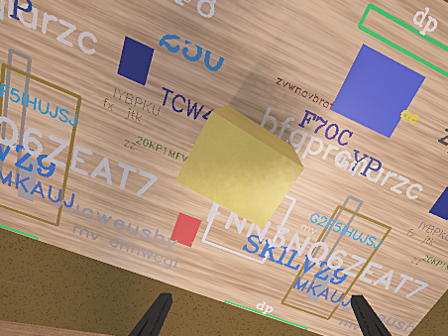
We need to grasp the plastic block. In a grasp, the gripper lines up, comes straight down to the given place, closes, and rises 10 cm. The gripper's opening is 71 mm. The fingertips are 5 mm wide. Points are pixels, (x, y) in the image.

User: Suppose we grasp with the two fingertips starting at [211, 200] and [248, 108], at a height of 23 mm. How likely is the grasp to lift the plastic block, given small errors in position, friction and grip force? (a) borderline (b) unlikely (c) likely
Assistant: c
